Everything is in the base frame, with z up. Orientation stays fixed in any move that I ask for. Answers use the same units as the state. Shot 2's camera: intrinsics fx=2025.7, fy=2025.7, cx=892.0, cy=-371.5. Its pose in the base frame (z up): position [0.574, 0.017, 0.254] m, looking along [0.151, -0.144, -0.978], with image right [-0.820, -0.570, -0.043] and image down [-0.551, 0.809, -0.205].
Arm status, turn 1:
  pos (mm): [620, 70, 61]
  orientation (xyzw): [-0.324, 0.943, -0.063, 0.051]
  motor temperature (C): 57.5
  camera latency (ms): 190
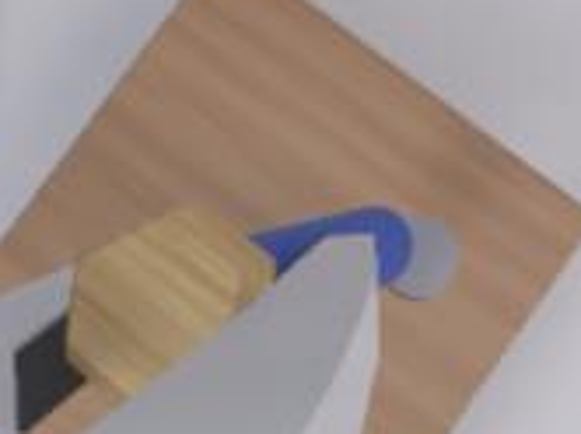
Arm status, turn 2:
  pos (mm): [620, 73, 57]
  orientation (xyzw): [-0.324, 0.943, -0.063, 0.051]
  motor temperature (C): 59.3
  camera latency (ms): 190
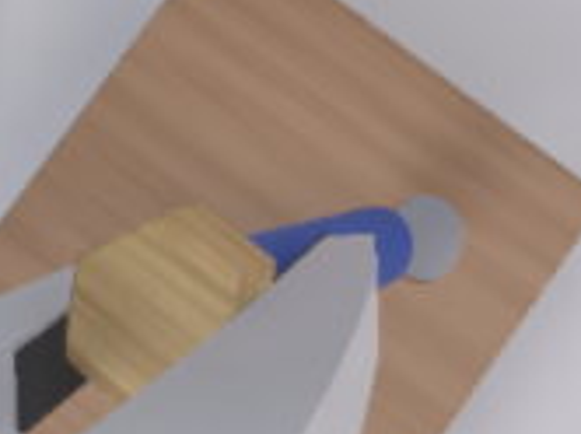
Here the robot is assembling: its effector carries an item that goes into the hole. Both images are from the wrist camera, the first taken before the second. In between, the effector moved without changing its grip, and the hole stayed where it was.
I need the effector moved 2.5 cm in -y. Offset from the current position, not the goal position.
[0, -25, 0]
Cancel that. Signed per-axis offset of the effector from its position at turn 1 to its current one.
[0, 3, -4]
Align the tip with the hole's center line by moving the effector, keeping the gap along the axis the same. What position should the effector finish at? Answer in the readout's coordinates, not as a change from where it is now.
[618, 71, 57]
